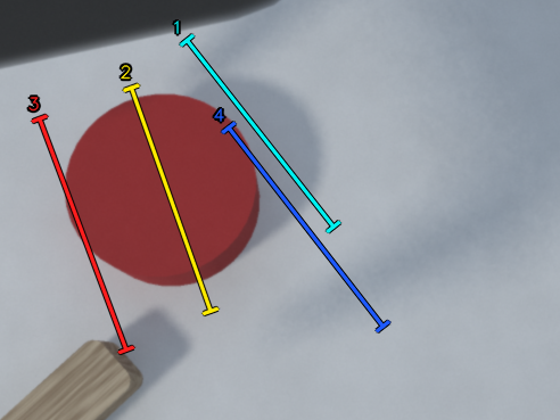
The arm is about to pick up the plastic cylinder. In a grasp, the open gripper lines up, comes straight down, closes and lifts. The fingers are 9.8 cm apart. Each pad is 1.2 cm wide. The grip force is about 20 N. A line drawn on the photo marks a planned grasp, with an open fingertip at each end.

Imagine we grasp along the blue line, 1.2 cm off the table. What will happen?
A finger hits the plastic cylinder on the way in.
